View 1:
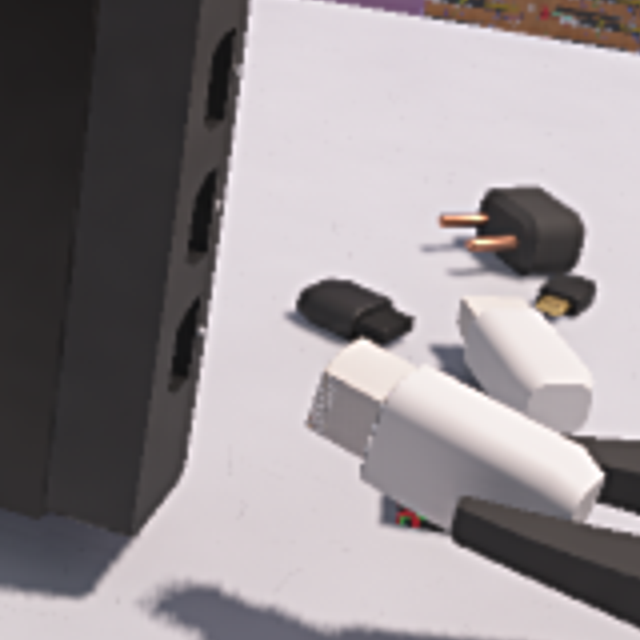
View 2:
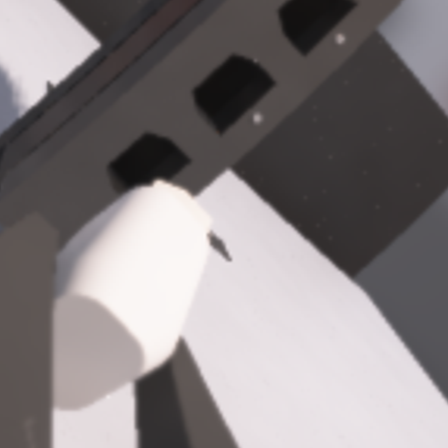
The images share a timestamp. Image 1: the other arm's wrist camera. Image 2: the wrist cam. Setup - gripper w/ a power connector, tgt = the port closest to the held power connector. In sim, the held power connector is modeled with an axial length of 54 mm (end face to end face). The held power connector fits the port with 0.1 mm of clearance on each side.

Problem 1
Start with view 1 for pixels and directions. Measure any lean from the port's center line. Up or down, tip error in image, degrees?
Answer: Up 14°
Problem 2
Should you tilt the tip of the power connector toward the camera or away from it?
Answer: toward
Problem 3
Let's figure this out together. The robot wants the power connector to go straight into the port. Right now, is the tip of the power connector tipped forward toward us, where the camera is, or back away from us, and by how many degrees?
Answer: Back away from us, 11 degrees.
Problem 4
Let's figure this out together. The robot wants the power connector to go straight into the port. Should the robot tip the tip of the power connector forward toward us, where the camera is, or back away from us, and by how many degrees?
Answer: Forward toward us, 11 degrees.
